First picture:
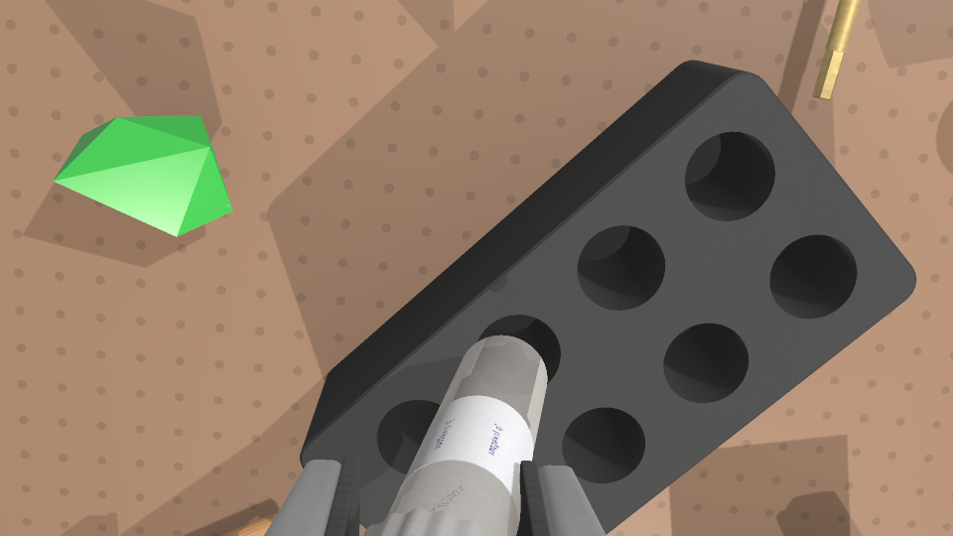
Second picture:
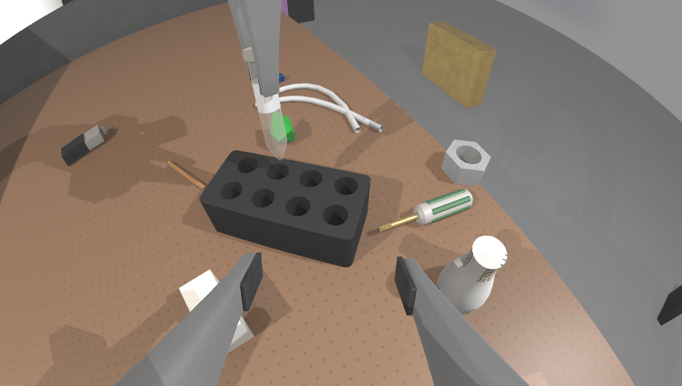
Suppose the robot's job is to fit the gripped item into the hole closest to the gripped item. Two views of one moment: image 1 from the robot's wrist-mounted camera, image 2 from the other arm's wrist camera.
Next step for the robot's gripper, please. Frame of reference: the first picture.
Tilt the gripped item's rear end 9° right and 3° to the far side, pivoting on its tip. Move the gripped item 1.0 mm right and 4.6 mm to the far side. Then slide it straight in.
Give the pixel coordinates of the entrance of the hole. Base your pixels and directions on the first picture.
[517, 355]
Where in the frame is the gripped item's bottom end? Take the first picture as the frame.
[511, 351]
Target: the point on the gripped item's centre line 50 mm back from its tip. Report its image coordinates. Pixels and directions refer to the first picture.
[469, 476]
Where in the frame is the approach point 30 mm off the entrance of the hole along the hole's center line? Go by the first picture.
[529, 422]
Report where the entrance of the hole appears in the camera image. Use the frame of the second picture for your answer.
[277, 171]
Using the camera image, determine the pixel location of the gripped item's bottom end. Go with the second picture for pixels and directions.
[280, 158]
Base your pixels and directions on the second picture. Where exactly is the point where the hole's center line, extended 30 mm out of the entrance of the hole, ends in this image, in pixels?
[271, 140]
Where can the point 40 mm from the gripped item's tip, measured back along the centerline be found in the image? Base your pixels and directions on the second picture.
[269, 108]
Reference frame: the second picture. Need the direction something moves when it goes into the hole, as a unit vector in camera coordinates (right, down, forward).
[0.01, 0.64, 0.76]
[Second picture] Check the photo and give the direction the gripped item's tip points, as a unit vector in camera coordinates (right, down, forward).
[0.07, 0.75, 0.65]
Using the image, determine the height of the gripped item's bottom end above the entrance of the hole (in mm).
9.2 mm
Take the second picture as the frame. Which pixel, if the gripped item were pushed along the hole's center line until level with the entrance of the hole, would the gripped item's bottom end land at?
[282, 167]
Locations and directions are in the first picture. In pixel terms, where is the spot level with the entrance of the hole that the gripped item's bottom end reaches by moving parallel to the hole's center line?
[509, 334]
